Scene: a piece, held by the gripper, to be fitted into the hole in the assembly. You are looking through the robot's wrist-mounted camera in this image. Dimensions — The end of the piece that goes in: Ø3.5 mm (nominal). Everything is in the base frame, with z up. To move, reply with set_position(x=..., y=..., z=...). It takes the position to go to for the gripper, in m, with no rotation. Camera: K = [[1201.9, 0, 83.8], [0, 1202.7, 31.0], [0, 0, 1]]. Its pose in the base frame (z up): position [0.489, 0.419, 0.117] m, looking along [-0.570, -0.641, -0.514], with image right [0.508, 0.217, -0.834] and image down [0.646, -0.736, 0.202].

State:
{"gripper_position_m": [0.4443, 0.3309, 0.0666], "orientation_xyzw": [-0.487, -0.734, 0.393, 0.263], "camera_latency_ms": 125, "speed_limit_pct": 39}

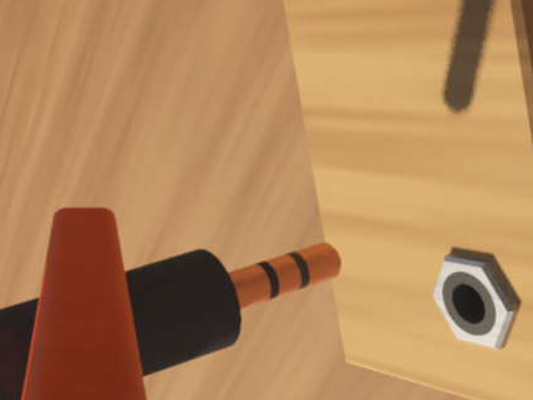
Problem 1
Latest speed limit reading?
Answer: 39%
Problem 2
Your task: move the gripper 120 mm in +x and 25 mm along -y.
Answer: set_position(x=0.5643, y=0.3059, z=0.0666)
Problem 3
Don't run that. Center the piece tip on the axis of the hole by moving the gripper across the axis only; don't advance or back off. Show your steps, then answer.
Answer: Now at [0.4443, 0.3309, 0.0666]
Move by [0.0092, -0.0013, 0.0000]
x: 0.4443 + 0.0092 = 0.4535
y: 0.3309 - 0.0013 = 0.3296
z: 0.0666 + 0.0000 = 0.0666
Final answer: set_position(x=0.4535, y=0.3296, z=0.0666)
